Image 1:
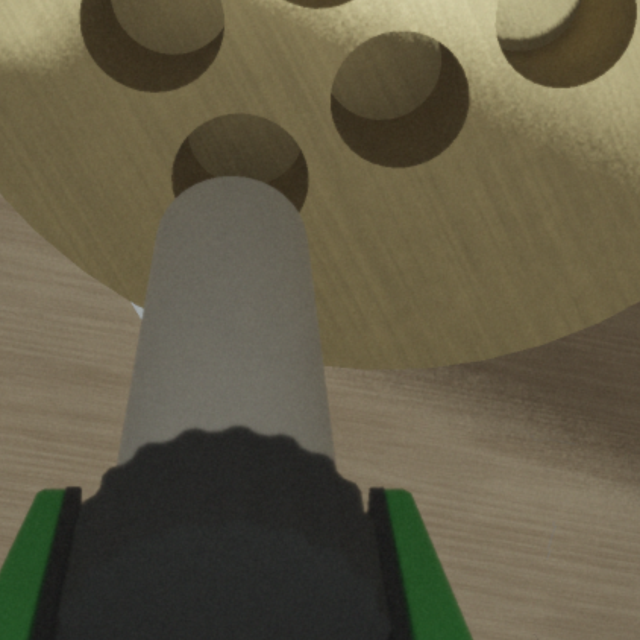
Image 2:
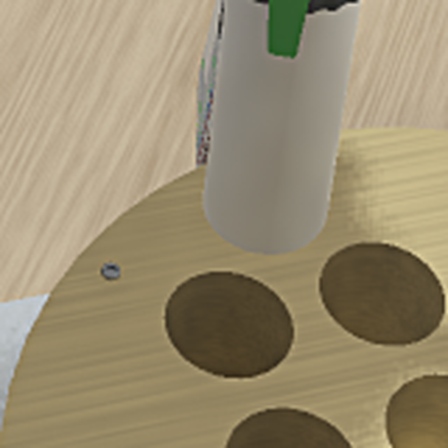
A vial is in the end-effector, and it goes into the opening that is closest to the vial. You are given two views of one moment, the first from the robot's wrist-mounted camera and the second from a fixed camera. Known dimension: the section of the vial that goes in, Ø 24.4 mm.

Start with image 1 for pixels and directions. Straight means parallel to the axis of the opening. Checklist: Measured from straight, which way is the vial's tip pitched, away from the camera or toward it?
The tip is pitched 4° toward the camera.
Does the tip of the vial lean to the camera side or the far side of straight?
It leans to the camera side, by 4°.
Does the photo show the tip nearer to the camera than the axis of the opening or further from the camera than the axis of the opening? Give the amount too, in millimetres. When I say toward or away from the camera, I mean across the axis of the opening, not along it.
nearer, 0.9 mm
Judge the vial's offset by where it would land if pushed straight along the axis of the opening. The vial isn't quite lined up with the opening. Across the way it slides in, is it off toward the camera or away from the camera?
toward
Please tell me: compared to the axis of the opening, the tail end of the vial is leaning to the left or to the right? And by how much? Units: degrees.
right, 2 deg
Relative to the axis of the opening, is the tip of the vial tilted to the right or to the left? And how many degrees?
left, 2 deg
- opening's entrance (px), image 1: (240, 180)
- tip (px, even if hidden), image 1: (232, 244)
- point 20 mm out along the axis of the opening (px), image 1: (236, 214)
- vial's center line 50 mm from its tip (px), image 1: (228, 423)
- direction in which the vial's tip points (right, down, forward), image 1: [-0.06, -0.41, 0.91]
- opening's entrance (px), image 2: (229, 324)
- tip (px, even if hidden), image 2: (264, 207)
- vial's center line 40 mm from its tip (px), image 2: (283, 70)
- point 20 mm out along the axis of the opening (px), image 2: (245, 262)
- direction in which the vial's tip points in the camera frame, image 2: [-0.04, 0.75, 0.66]
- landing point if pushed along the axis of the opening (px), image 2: (233, 324)
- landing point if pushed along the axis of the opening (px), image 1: (240, 175)
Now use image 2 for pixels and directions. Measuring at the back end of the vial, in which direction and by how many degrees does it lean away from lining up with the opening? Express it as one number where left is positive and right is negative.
+5°
